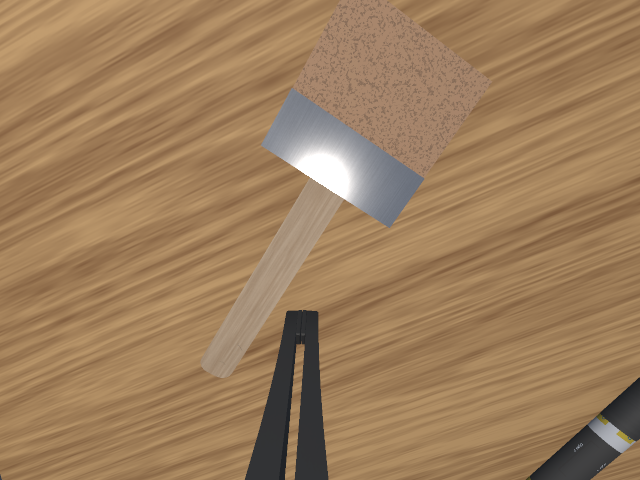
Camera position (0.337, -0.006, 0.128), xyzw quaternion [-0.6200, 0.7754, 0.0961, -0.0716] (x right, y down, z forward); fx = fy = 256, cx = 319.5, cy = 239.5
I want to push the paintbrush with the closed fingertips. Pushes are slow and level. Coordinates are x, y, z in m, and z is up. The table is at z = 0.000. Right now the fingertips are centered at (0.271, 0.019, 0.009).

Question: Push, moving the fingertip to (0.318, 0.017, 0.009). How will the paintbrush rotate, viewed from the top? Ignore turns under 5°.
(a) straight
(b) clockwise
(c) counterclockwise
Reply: b

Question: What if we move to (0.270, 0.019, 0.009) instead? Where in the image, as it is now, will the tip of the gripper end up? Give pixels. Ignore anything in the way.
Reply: (303, 317)

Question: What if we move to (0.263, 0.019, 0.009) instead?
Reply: (306, 328)

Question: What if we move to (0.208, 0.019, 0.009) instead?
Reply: (328, 412)

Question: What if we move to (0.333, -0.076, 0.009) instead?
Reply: (478, 150)
